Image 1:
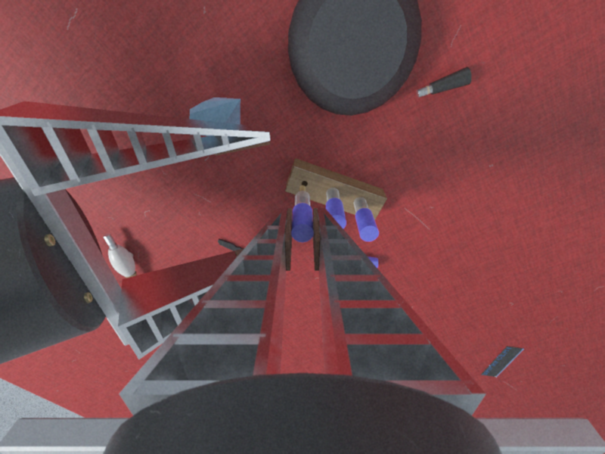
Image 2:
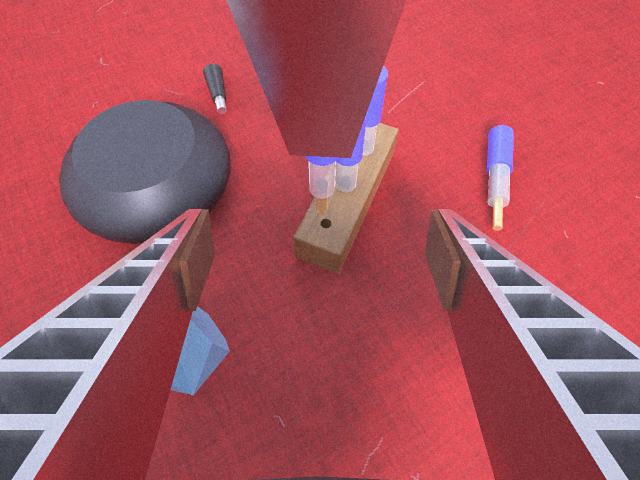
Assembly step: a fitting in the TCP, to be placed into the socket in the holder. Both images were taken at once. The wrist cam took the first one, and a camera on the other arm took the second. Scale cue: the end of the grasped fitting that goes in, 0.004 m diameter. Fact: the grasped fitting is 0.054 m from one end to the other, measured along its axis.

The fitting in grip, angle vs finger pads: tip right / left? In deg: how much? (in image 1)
0°
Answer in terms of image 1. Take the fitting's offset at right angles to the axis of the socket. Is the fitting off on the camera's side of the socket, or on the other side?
the camera's side
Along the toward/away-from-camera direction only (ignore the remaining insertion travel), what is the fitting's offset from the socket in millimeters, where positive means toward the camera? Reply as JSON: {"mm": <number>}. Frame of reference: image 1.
{"mm": 1}
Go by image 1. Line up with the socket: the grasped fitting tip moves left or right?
right
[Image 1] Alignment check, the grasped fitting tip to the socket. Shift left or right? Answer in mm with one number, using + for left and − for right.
-1
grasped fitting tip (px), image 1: (302, 188)
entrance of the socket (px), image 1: (304, 183)
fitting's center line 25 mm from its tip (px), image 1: (302, 205)
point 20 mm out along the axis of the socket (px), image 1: (303, 196)
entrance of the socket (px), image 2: (326, 223)
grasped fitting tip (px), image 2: (321, 210)
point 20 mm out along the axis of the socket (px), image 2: (326, 194)
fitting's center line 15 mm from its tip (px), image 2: (322, 185)
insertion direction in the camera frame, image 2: [0.00, 0.50, 0.87]
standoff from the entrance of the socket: 11 mm
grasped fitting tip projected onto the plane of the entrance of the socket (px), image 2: (321, 225)
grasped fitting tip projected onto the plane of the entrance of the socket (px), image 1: (302, 181)
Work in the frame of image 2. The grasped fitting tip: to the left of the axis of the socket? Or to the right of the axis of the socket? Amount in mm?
2 mm left
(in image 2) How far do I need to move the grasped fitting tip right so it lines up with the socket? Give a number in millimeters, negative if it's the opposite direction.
2
